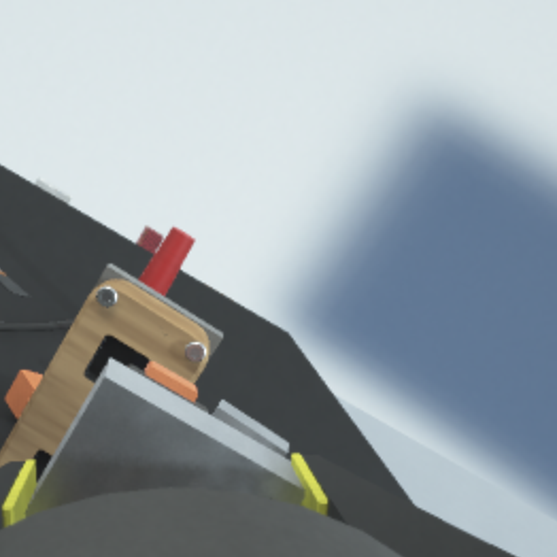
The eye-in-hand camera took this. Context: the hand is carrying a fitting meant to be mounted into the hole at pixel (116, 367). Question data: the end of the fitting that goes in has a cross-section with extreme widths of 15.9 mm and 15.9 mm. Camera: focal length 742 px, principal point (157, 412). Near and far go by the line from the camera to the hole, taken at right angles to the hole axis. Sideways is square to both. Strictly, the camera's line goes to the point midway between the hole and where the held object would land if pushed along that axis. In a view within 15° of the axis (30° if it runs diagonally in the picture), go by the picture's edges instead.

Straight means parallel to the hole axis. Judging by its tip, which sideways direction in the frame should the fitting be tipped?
Right

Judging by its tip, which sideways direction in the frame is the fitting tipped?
Left

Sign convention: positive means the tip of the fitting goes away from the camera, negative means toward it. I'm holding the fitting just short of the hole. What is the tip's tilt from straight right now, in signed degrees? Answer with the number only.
6

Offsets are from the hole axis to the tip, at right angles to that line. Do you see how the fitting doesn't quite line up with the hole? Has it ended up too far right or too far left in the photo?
It's ended up too far right.

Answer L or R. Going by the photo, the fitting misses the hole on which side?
R

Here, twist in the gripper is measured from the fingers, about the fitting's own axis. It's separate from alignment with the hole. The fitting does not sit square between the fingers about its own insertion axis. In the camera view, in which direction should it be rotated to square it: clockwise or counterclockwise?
Counterclockwise

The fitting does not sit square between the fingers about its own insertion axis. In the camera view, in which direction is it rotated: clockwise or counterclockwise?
Clockwise
